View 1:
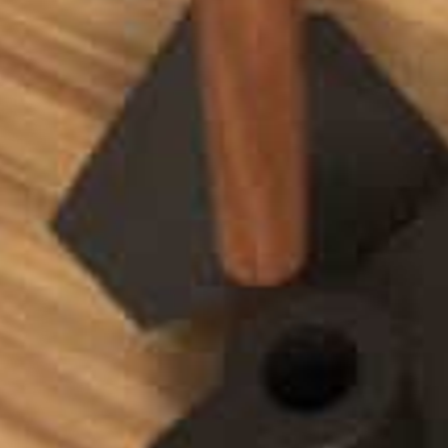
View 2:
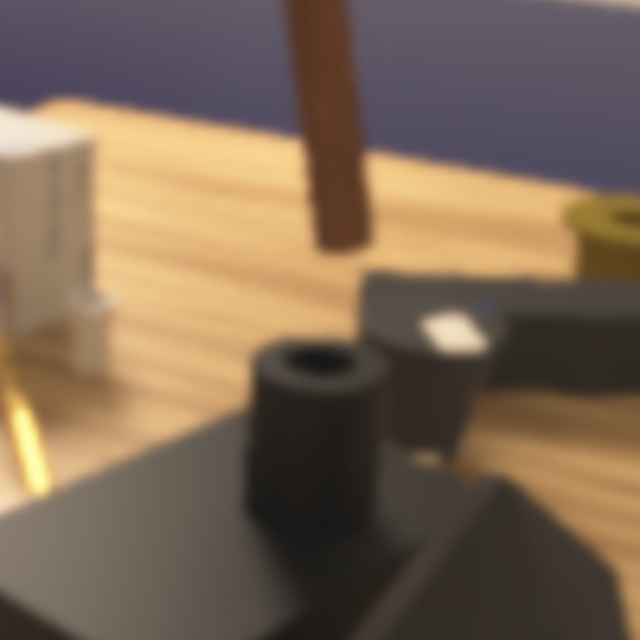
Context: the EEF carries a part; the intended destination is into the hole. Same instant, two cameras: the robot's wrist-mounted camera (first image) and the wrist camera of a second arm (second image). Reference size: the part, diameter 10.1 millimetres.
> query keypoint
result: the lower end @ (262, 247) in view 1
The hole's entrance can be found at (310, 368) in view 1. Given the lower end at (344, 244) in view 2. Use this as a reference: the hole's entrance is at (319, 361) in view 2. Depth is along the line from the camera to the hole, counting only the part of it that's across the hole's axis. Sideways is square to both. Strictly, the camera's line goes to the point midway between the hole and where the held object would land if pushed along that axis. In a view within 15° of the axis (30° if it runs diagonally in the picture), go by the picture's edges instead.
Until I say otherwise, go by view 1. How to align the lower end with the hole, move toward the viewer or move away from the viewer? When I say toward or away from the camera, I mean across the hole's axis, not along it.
Toward
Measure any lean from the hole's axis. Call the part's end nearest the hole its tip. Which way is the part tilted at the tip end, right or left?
Left
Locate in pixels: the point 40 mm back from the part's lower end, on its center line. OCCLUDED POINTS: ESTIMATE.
(251, 52)
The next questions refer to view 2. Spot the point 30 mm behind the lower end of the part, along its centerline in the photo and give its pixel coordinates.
(323, 66)
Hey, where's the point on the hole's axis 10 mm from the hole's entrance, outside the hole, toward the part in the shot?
(324, 306)
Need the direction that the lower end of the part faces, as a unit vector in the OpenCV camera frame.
[0.15, 0.95, 0.28]
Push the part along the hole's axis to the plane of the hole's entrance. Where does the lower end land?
(334, 374)
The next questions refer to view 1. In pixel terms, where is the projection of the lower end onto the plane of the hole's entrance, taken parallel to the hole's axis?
(299, 331)
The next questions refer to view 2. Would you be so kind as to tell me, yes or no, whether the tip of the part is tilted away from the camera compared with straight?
Yes
